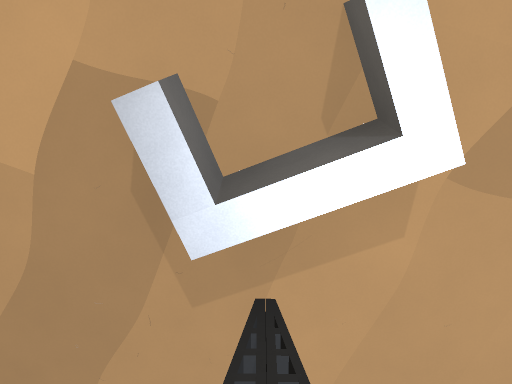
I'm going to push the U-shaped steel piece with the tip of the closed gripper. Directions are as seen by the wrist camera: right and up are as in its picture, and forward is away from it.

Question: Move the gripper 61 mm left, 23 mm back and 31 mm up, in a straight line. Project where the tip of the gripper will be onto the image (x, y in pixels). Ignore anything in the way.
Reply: [99, 241]

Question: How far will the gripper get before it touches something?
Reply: All the way
